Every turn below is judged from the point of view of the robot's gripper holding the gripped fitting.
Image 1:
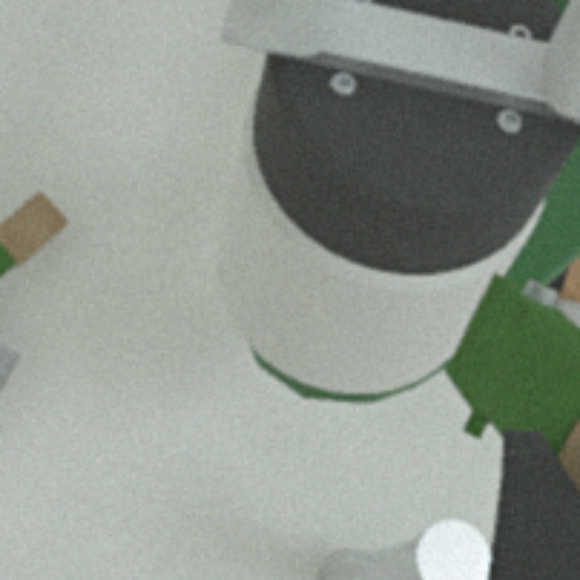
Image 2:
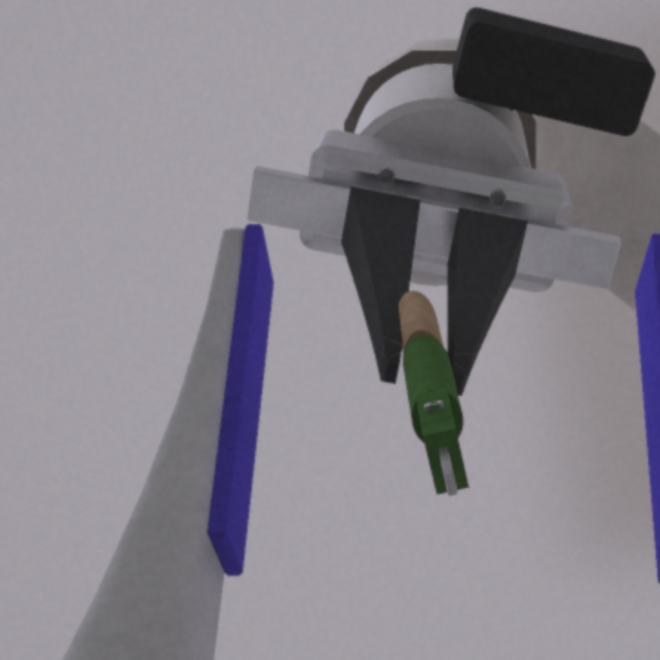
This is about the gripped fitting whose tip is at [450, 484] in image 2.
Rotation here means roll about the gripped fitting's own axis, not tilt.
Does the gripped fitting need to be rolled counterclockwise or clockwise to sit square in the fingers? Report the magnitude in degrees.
23° counterclockwise

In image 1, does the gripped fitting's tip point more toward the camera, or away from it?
Away

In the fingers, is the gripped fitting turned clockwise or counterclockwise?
Clockwise
